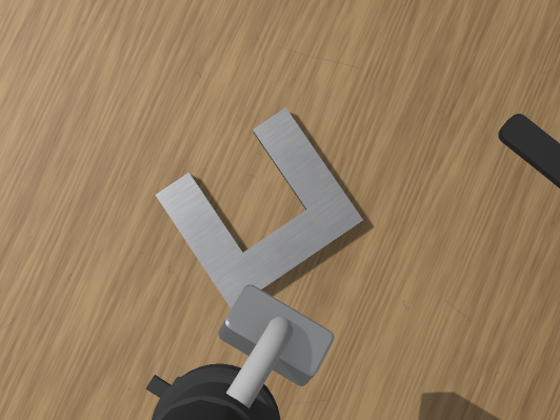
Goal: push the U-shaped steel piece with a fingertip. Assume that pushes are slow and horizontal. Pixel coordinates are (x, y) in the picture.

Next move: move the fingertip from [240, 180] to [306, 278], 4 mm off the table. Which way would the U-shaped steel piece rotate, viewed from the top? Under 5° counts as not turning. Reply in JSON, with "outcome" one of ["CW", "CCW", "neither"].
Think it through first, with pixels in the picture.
In the picture, it goes mostly down.
The center of mass is at [265, 216].
The push's line passes through the center of mass.
Pushing down, through the center of mass, slides it with almost no turn.
Answer: {"outcome": "neither"}
